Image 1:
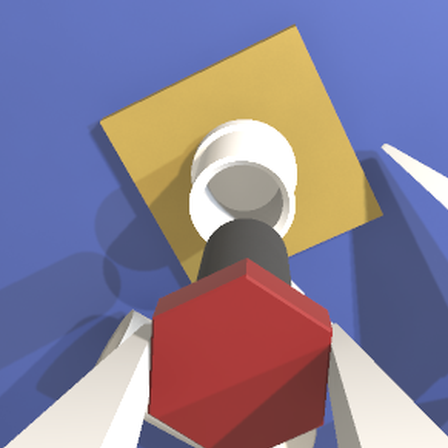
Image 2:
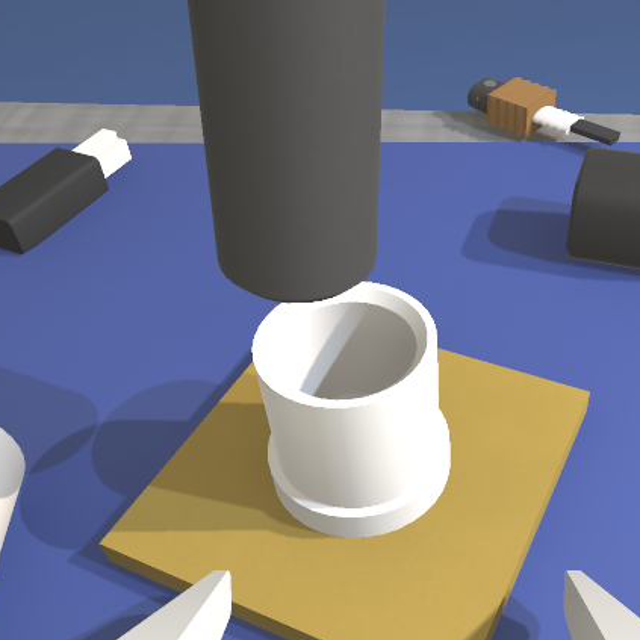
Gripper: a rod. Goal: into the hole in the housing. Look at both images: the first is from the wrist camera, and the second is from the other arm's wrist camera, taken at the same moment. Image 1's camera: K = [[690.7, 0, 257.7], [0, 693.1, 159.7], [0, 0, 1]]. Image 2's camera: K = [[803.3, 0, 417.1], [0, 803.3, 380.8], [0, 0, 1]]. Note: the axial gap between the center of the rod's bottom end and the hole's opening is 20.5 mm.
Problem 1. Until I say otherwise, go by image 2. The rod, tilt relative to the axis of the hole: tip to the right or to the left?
left
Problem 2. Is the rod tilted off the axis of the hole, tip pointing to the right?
no
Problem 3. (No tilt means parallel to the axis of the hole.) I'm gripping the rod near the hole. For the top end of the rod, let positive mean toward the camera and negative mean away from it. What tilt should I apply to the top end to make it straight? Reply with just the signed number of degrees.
4
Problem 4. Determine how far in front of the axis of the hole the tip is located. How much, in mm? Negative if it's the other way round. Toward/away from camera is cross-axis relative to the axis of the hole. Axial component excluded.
+4.6
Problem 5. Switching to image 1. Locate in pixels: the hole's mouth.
(242, 206)
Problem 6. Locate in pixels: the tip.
(245, 257)
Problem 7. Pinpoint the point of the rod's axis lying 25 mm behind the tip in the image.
(243, 290)
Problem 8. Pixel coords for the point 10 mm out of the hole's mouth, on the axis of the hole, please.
(241, 218)
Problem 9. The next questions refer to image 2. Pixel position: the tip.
(298, 265)
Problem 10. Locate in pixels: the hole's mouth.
(344, 339)
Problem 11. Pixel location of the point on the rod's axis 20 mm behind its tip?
(293, 140)
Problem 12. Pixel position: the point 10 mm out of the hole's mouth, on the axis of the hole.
(338, 295)
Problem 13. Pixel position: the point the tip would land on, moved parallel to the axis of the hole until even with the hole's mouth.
(315, 362)
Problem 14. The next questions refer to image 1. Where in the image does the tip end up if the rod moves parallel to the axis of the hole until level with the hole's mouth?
(246, 227)
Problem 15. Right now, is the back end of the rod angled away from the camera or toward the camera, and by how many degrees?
Toward the camera, 7 degrees
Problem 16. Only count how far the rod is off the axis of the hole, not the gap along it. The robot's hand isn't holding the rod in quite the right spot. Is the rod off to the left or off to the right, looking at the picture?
It's off to the right.
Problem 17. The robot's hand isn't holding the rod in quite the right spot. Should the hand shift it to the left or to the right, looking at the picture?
It should shift it to the left.
